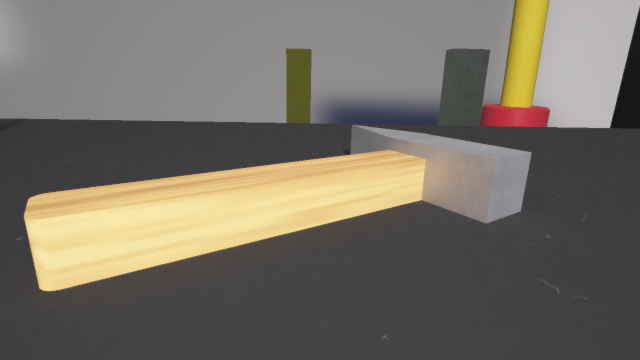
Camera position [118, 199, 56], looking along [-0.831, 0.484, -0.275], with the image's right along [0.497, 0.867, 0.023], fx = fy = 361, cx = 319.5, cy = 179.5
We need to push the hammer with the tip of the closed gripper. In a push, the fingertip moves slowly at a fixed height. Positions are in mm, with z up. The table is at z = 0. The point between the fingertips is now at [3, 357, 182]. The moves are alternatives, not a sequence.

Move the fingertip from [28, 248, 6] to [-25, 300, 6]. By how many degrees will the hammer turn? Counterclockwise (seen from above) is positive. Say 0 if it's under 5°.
-44

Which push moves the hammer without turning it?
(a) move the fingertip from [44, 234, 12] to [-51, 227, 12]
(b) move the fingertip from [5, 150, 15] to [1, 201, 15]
(b)

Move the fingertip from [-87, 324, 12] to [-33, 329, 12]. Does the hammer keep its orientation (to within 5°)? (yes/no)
no
